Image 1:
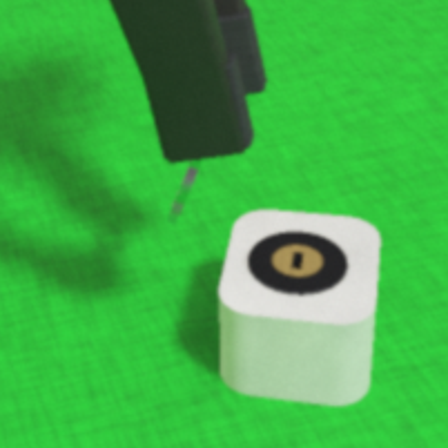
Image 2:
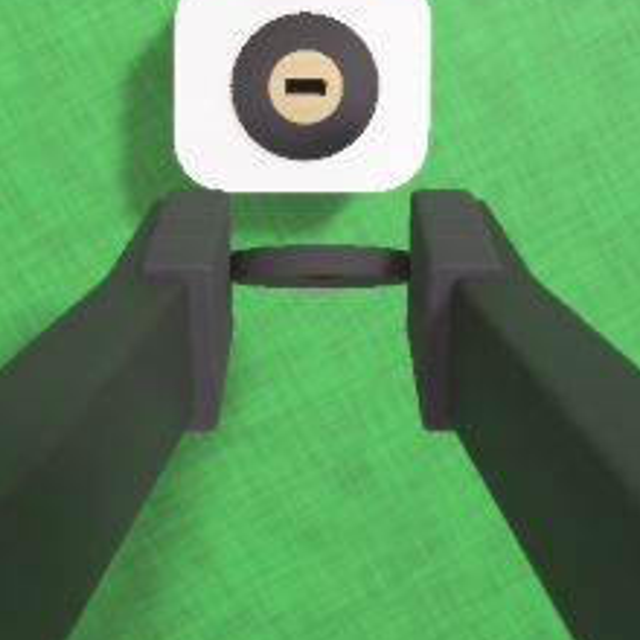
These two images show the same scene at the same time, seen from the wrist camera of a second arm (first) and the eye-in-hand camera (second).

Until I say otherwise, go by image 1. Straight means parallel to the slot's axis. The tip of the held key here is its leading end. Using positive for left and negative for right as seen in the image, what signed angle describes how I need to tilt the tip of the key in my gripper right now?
-21°

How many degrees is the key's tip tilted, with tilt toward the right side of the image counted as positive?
-21°

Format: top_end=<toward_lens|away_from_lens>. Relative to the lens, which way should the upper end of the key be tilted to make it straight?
top_end=toward_lens

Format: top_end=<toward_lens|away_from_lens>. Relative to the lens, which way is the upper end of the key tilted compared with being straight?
top_end=away_from_lens

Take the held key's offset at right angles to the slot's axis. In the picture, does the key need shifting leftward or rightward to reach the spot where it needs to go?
It needs shifting rightward.

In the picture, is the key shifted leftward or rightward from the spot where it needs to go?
It's shifted leftward.

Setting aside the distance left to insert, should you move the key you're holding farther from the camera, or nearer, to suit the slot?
Nearer

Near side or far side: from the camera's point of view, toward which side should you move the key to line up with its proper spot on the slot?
Near side
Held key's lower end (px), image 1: x=171, y=221
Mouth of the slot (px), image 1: x=297, y=260
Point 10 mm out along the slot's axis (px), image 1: x=298, y=230
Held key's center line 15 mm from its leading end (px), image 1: x=190, y=176
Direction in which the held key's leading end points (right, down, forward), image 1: [-0.28, 0.82, 0.50]
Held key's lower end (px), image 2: x=320, y=288
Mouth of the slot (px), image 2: x=305, y=87
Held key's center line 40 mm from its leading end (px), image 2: x=320, y=265
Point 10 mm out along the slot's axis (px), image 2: x=311, y=91
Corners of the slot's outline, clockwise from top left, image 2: x=285, y=78, x=326, y=79, x=326, y=95, x=285, y=94
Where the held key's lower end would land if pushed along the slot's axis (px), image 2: x=313, y=271
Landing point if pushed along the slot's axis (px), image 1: x=172, y=253

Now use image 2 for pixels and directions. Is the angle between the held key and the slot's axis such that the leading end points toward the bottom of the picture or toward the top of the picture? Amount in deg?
Down, 20 degrees

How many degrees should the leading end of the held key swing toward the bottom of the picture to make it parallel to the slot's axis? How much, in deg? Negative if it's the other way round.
-20
